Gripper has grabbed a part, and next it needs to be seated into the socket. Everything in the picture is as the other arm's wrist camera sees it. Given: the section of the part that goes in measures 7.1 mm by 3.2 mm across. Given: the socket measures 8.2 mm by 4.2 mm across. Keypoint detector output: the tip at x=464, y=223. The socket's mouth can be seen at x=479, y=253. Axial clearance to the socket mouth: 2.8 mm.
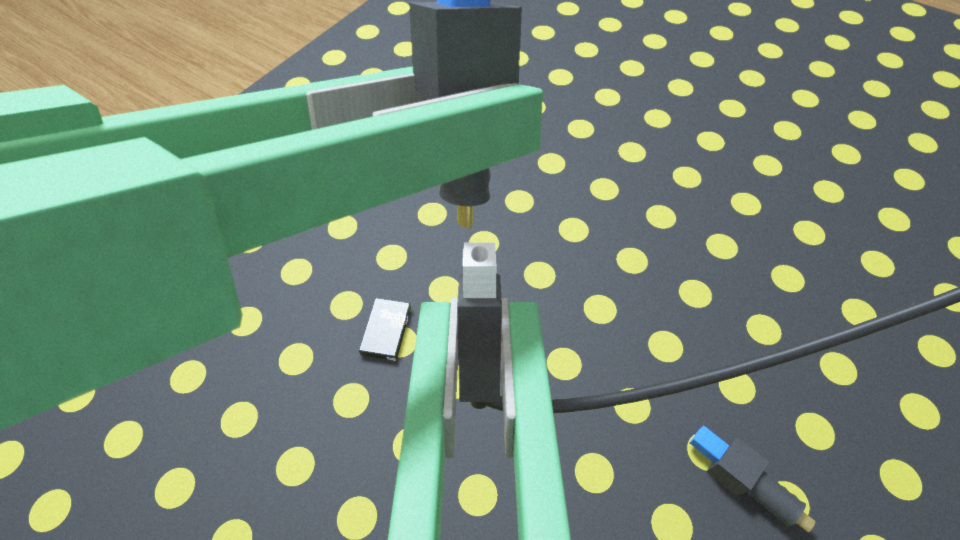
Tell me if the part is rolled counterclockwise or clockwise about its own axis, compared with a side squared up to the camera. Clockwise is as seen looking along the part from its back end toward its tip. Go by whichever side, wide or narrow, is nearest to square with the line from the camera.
counterclockwise

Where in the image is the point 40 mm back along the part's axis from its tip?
x=463, y=55

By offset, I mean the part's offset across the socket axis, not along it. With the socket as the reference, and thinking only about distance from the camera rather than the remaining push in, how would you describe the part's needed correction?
Closer to the camera

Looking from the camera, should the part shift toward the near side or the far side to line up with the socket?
Near side

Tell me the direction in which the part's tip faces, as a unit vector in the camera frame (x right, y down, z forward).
[-0.01, 0.87, 0.50]

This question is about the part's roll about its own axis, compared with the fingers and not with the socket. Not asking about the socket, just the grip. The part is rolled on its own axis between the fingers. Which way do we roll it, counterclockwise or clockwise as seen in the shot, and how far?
Counterclockwise, 22°

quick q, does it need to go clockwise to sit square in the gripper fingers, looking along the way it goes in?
no

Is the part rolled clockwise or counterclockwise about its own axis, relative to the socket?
counterclockwise

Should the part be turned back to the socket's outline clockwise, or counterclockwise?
clockwise

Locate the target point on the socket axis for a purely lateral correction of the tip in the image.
x=479, y=243

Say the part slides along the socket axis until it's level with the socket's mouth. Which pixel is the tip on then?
x=465, y=233

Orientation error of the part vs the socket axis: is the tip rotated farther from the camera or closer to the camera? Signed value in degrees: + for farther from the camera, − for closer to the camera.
-1
